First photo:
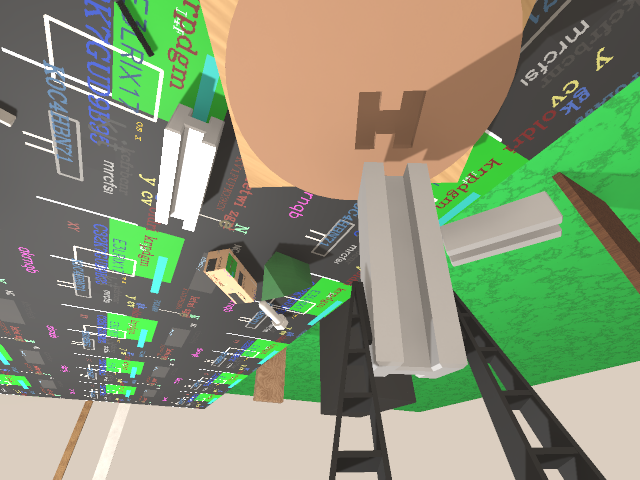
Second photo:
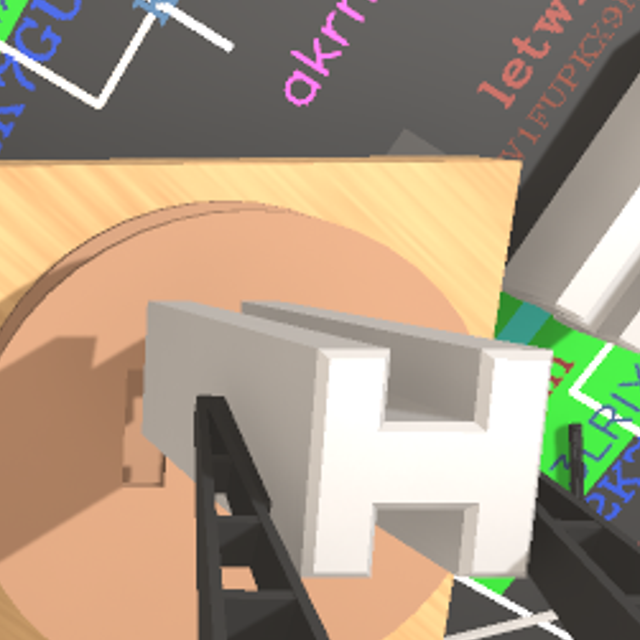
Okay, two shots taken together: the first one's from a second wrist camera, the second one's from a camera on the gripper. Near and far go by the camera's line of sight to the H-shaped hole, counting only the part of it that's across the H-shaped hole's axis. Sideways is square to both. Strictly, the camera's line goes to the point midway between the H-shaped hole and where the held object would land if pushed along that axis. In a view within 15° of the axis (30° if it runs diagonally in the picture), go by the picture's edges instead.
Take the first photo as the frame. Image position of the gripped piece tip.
[389, 181]
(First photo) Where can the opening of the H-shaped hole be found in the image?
[387, 122]
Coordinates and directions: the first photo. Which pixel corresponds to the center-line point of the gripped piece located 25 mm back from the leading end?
[393, 219]
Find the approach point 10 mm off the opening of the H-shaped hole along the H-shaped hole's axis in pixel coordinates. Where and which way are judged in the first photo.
[390, 132]
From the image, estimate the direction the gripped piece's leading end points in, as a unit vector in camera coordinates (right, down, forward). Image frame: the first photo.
[0.03, -0.86, 0.51]
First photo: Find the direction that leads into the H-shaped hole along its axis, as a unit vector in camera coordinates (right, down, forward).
[-0.01, -0.78, 0.62]
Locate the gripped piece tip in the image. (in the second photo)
[209, 367]
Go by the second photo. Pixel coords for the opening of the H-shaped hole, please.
[187, 429]
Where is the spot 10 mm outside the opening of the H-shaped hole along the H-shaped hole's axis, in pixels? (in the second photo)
[196, 442]
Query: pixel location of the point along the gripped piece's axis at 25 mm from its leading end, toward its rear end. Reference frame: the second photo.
[246, 384]
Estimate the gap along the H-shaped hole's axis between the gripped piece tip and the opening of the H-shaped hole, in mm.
21.3
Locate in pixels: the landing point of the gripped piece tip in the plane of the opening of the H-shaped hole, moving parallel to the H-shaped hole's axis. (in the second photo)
[189, 345]
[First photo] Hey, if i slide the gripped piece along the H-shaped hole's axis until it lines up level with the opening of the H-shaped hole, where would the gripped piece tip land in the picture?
[383, 158]
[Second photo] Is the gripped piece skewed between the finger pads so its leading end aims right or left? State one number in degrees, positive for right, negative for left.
-3
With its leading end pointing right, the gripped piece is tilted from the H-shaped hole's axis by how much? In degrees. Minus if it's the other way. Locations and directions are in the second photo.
-3
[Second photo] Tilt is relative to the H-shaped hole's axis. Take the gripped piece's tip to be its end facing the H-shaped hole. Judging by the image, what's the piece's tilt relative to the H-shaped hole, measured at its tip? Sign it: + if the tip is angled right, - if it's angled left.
-3°
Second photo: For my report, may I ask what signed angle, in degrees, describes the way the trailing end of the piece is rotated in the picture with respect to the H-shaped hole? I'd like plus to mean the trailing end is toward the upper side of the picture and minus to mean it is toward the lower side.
+8°
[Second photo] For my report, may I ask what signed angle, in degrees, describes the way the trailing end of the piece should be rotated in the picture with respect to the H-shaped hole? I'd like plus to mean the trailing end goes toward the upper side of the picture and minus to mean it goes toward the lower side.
-8°
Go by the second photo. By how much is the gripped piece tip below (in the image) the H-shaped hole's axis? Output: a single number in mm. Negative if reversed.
-22.8
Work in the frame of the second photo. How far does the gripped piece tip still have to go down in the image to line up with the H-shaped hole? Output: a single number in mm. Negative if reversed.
22.8
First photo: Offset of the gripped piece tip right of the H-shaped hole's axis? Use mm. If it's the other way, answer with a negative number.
-7.0
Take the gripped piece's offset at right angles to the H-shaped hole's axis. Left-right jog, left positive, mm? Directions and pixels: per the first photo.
-7.0 mm
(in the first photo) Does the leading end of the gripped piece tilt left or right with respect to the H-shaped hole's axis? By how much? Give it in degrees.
5° right
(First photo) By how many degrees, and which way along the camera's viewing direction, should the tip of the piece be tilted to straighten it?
6° away from the camera
